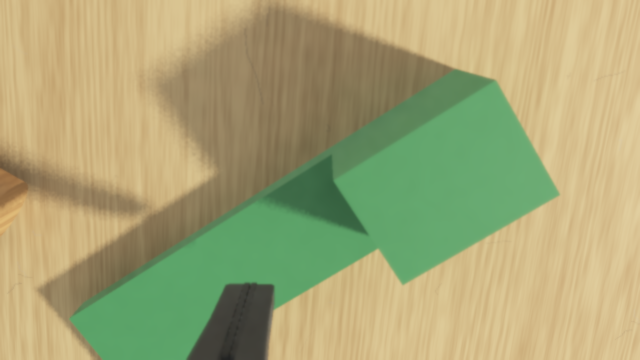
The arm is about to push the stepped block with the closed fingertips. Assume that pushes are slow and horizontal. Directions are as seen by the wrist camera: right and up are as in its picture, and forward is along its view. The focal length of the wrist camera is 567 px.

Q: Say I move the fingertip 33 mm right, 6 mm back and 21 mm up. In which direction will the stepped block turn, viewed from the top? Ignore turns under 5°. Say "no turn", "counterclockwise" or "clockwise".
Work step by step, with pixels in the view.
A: The push goes from (251, 290) to (387, 207).
In the view, it goes mostly right.
The center of mass is at (348, 211). Projected to the push's height, it's at (350, 228).
The push's line passes through the center of mass.
Pushing right, through the center of mass, slides it with almost no turn.
Answer: no turn
